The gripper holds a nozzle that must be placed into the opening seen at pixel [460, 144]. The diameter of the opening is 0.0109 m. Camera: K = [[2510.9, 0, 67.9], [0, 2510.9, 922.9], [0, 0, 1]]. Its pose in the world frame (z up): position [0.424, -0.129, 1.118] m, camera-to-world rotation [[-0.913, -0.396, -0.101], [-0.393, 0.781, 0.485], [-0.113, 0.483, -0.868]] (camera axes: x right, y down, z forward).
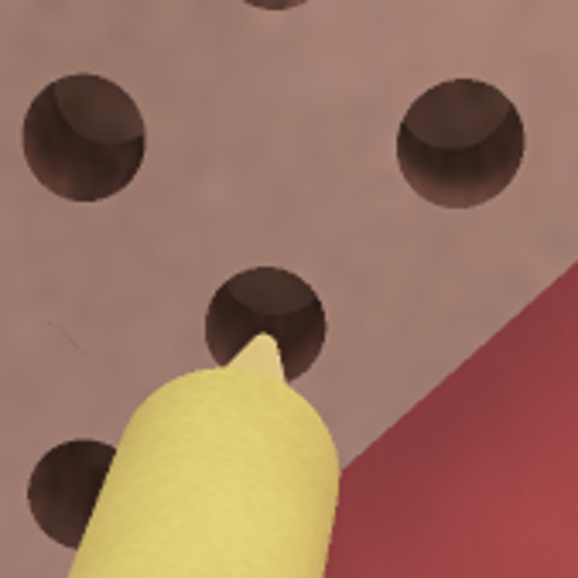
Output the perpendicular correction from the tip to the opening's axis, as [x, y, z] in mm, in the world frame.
[-11.0, -11.7, 0.0]
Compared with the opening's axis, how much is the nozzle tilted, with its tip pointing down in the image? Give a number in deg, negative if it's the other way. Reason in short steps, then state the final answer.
Tip at (263, 347)
30 mm back along its center line: (218, 506)
If it were straight, that would be at (241, 482)
The difference has a component of 25.6 px down in the image
At about 15.18 px/mm, that's 25.6 / 15.18 = 1.7 mm
Its tail end leans asin(1.7 / 30) = 3° that way, so its tip points up in the image
Final answer: -3
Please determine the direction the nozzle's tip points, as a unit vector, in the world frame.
[-0.02, -0.07, -1.00]
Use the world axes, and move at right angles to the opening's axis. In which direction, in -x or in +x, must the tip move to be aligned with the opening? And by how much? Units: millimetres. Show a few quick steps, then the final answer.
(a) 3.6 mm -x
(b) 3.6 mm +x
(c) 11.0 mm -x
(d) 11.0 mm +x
Move right ≈ 14.7 mm, along [-0.92, -0.40, 0.00]
Move down in the image ≈ -6.4 mm, along [-0.40, 0.92, 0.00]
x: 14.7 × -0.92 + -6.4 × -0.4 = -11.0 mm
Final answer: c
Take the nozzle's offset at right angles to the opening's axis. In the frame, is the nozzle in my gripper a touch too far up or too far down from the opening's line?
down
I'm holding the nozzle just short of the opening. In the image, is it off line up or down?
down
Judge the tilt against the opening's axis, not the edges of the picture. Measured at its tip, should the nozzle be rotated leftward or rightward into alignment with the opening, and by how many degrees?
Leftward, 3°
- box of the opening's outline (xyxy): [396, 79, 524, 208]
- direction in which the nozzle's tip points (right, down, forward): [0.16, -0.53, 0.83]
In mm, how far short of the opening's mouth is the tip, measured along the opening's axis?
Unclear from nearly end-on: about 24 to 48 mm. A look from the side would settle it.
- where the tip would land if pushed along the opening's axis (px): (284, 215)
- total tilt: 4 degrees
